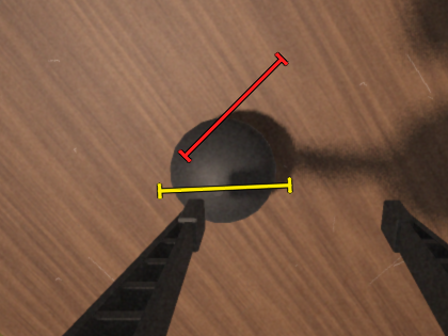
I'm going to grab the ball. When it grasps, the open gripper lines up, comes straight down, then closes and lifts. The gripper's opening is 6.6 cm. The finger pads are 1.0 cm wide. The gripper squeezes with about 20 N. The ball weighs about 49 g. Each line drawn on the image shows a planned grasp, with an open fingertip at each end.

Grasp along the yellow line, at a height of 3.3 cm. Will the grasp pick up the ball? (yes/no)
yes
